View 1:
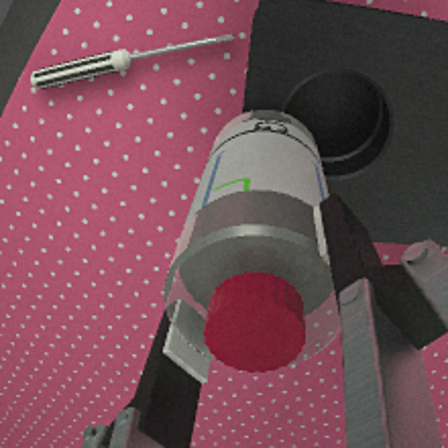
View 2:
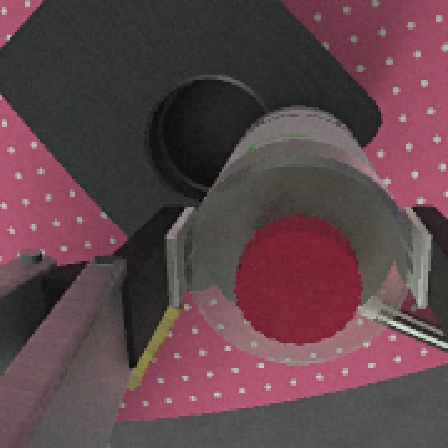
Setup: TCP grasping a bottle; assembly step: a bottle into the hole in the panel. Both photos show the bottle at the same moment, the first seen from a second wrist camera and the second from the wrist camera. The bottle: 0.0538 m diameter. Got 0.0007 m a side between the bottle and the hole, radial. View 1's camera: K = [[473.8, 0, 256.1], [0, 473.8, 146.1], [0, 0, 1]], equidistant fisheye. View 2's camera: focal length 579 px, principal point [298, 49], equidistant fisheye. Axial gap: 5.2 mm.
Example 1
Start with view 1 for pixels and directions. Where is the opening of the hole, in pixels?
[337, 126]
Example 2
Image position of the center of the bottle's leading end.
[265, 160]
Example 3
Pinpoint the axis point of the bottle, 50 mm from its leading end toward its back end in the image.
[262, 205]
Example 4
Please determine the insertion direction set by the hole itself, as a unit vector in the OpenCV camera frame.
[0.04, -0.34, 0.94]
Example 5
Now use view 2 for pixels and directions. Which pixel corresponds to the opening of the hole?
[209, 142]
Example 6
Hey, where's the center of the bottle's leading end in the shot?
[298, 168]
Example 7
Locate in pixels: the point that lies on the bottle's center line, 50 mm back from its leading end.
[298, 198]
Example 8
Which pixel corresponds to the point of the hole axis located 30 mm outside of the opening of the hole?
[198, 154]
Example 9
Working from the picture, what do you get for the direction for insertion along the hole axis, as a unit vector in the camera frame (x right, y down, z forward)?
[0.00, 0.00, 1.00]
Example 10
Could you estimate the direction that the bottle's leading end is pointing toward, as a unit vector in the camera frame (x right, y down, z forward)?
[0.00, 0.00, 1.00]
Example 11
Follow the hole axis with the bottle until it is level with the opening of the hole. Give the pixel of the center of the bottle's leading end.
[298, 166]
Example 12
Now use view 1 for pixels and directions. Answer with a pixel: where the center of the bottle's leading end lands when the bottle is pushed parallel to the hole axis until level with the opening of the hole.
[265, 156]
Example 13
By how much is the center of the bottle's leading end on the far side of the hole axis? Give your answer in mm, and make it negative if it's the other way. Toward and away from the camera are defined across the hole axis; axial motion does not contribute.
10.1
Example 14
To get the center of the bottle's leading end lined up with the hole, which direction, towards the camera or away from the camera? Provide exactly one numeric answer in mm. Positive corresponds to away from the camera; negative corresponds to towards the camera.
-10.1
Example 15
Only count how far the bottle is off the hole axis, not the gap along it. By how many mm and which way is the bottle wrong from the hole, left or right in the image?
38.5 mm left
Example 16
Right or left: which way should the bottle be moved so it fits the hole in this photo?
right
